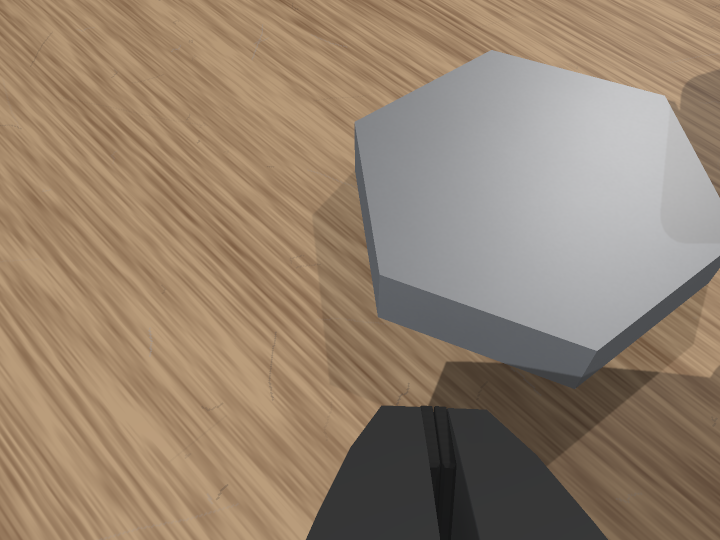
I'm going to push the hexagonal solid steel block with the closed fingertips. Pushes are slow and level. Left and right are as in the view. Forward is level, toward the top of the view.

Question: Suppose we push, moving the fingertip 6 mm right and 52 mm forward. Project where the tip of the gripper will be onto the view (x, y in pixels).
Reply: (445, 208)

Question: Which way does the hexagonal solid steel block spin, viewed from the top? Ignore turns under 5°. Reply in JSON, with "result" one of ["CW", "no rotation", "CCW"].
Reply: {"result": "CW"}
